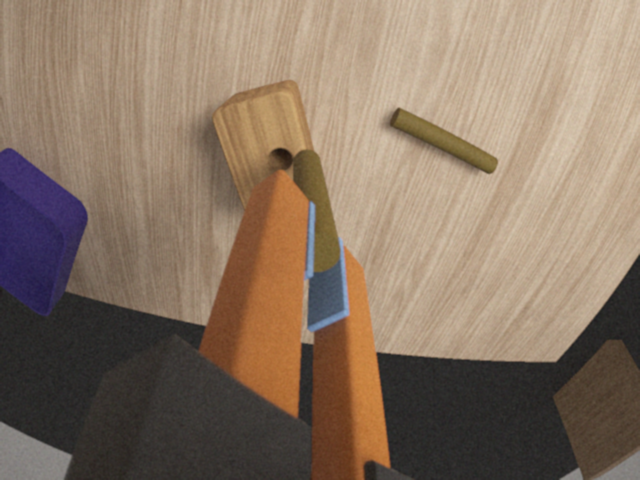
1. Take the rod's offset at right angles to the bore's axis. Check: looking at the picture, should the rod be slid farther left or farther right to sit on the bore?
Farther left
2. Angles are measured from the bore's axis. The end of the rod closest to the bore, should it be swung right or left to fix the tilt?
It should be swung right.
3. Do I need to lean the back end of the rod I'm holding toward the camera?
No.
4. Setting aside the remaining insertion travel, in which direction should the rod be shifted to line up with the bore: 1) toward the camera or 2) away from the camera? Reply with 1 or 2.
2
